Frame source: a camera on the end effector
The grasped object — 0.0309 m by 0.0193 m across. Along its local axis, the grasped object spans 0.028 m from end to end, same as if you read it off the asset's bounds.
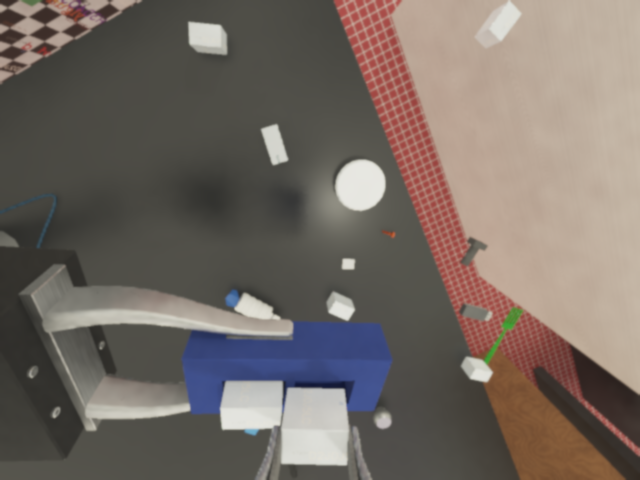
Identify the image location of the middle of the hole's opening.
(323, 392)

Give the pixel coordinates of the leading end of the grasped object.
(315, 403)

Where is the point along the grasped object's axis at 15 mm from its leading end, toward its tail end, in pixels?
(315, 425)

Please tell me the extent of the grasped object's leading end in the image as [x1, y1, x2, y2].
[288, 388, 343, 417]

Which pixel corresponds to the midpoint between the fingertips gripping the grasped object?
(315, 434)

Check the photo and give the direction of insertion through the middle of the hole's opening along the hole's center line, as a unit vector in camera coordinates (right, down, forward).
[-0.09, -0.51, 0.86]

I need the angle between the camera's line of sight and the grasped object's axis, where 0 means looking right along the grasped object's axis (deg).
41°

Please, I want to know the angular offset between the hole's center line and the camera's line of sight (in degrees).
58°

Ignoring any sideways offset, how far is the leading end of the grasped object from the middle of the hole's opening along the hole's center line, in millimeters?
7.9 mm

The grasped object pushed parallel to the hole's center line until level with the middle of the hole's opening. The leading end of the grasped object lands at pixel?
(314, 389)

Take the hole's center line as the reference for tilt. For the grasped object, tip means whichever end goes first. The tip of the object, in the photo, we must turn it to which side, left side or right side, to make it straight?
left

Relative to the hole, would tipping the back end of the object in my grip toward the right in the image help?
Yes

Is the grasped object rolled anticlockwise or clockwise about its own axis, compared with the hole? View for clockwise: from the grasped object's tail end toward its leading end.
Anticlockwise

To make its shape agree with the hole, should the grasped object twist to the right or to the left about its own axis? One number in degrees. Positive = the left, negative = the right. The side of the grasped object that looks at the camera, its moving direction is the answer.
-5

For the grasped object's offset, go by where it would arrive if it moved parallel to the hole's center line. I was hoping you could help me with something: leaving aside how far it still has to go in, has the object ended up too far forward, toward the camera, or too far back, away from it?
forward

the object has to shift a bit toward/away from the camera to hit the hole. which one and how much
away, 4.0 mm

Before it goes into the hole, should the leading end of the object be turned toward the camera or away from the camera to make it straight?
toward

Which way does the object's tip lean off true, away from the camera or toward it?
Away

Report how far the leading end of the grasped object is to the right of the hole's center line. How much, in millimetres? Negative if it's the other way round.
-4.6

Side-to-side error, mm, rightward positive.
-4.6 mm

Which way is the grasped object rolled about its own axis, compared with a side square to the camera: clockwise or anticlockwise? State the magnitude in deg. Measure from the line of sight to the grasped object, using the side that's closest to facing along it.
0°
